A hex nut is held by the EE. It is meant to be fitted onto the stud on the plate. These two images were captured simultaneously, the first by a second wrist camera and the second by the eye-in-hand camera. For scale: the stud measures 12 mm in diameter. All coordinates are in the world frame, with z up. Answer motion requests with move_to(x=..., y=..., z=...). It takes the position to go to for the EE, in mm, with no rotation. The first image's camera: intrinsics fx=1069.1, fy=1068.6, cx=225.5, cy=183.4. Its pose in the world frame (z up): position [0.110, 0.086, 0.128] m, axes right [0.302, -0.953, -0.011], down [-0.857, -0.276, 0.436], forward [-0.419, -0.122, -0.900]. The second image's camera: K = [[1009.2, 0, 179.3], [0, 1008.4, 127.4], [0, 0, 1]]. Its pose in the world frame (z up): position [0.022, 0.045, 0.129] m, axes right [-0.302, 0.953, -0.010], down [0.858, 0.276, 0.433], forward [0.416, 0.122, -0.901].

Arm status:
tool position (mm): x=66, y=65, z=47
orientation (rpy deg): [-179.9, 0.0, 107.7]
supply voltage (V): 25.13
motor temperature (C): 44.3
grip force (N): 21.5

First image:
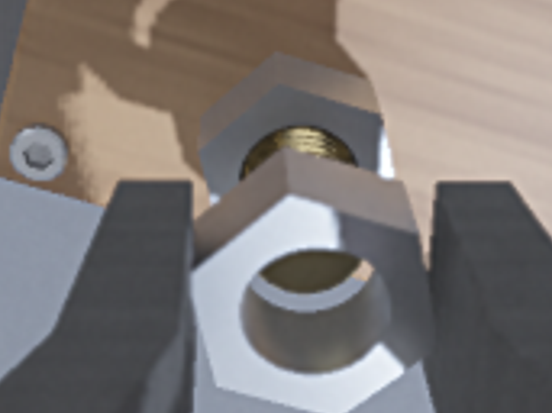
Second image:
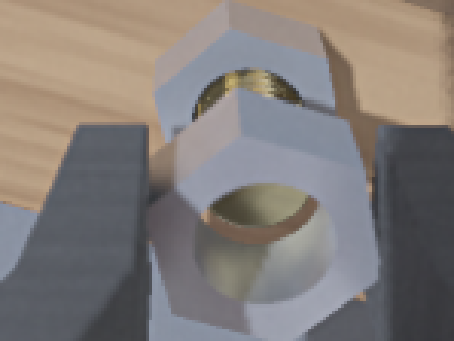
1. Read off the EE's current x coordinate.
66
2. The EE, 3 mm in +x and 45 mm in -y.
move_to(x=69, y=20, z=47)
